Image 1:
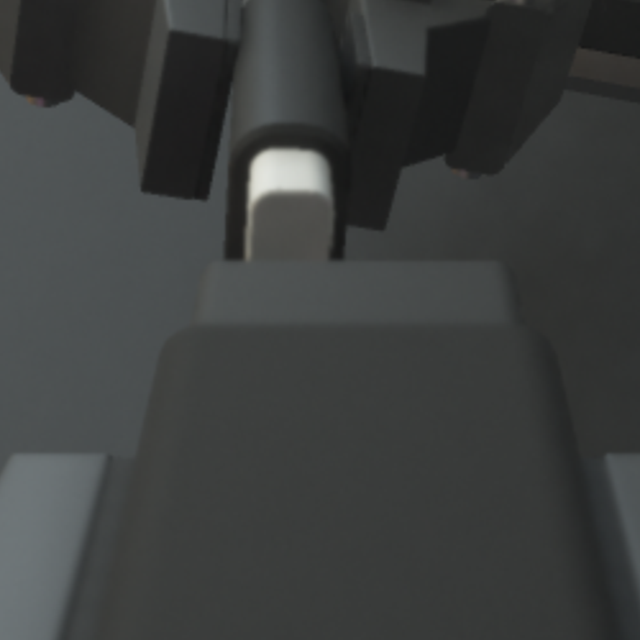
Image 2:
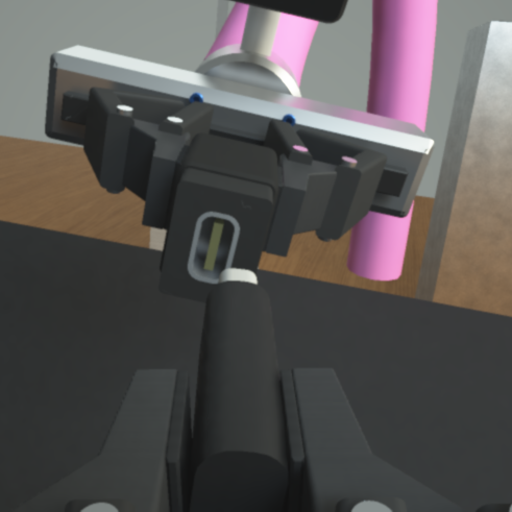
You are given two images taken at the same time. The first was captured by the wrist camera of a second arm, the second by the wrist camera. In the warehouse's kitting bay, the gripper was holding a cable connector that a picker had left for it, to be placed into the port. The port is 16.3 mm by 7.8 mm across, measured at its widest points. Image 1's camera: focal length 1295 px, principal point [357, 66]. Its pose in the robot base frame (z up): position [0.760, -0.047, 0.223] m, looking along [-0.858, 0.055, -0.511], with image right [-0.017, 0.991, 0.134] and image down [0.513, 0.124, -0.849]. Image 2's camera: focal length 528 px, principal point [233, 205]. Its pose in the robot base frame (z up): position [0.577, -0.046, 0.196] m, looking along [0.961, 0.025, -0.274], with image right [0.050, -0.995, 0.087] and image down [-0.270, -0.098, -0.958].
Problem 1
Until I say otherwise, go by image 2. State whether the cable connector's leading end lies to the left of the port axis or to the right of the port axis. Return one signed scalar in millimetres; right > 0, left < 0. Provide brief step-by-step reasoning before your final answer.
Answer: Tip at [234, 303], port at [213, 248]
Gap along the axis ≈ 21.5 mm
Pushed straight in, it lands at [239, 251]
Its miss has a component of 26.5 px right
Scale that way ≈ 4.29 px/mm
Offset = 26.5 / 4.29 = 6.2 mm
=> 6.2
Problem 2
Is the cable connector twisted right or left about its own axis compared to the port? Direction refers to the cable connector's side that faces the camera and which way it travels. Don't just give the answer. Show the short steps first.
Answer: Across its tip, its midline runs from [215, 301] to [252, 305]
Matched to the port, that would run from [215, 299] to [252, 306]
So it's rolled about 5° left
=> left
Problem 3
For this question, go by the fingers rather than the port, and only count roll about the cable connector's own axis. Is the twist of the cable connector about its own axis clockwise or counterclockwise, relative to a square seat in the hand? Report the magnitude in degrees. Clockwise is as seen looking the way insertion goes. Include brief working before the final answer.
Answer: Across its tip, its midline runs from [215, 301] to [252, 305]
Square in the fingers, that would run from [215, 303] to [252, 302]
So it's rolled about 8° clockwise
=> clockwise, 8°
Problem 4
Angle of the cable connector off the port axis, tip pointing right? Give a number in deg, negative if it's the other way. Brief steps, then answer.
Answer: Tip at [234, 303]
30 mm back along its center line: [234, 421]
If it were straight, that would be at [221, 419]
The difference has a component of 13.4 px right
At about 6.97 px/mm, that's 13.4 / 6.97 = 1.9 mm
Its back end leans asin(1.9 / 30) = 4° that way, so its tip points left
=> -4
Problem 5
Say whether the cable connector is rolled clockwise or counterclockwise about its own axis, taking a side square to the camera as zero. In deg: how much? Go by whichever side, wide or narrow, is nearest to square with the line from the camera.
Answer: clockwise, 8°
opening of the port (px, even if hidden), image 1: [357, 437]
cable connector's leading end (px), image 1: [287, 268]
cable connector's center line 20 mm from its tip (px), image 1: [285, 160]
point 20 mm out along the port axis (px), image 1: [357, 284]
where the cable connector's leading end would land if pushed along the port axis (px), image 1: [273, 429]
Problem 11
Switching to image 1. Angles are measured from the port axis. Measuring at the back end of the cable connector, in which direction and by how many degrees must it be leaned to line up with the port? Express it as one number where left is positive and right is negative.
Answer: -4°
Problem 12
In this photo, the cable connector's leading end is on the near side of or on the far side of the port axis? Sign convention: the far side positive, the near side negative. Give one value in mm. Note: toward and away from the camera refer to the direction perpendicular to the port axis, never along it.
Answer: -0.4
